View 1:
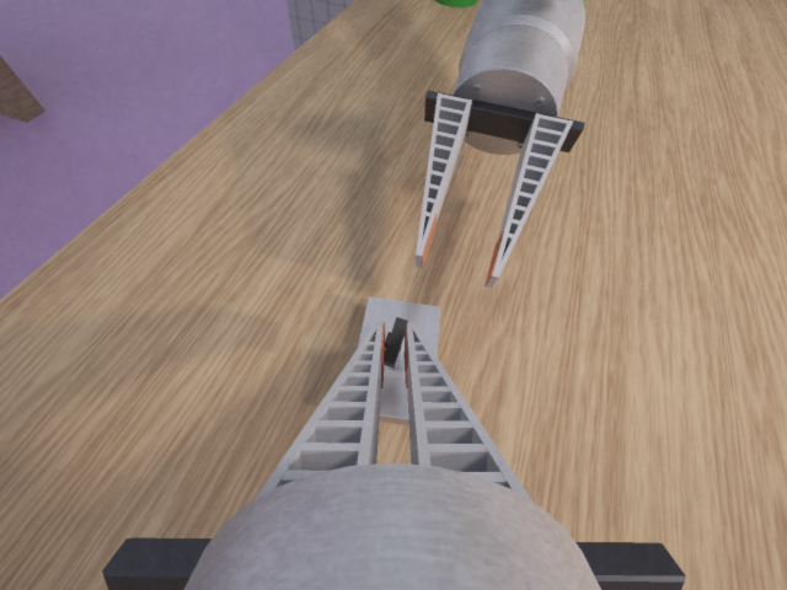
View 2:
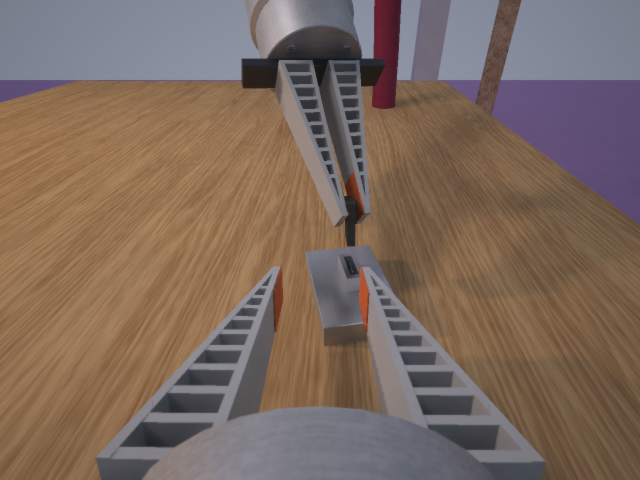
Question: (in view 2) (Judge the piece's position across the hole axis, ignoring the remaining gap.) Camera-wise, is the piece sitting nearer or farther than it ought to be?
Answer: farther

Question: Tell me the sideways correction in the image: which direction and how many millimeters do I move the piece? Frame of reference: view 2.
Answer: Right, 1.2 mm

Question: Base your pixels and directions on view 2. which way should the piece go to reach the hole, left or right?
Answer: right

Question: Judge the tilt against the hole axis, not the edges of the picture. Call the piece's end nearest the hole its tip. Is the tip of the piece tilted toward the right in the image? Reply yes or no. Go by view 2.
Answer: yes

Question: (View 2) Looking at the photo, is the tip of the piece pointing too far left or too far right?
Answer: It's pointing too far right.

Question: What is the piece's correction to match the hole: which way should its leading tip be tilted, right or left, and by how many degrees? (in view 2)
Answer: Left, 3 degrees

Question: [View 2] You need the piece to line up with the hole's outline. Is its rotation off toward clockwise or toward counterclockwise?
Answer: It's off toward clockwise.

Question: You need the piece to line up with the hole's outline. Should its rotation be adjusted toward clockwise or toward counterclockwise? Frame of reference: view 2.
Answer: It should be adjusted toward counterclockwise.

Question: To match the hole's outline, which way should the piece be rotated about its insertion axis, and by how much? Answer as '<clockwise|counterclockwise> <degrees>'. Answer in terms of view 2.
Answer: counterclockwise 10

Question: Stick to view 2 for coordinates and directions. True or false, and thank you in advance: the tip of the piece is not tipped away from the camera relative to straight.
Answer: True

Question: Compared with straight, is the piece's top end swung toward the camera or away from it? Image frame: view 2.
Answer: The top end is swung away from the camera.

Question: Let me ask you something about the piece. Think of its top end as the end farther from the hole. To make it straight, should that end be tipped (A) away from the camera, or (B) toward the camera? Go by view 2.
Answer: B

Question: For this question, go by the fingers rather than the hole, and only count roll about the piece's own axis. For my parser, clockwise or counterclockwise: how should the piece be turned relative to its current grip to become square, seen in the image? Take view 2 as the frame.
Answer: counterclockwise

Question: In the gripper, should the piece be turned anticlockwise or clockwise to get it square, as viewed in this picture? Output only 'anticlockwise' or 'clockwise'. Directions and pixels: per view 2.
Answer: anticlockwise
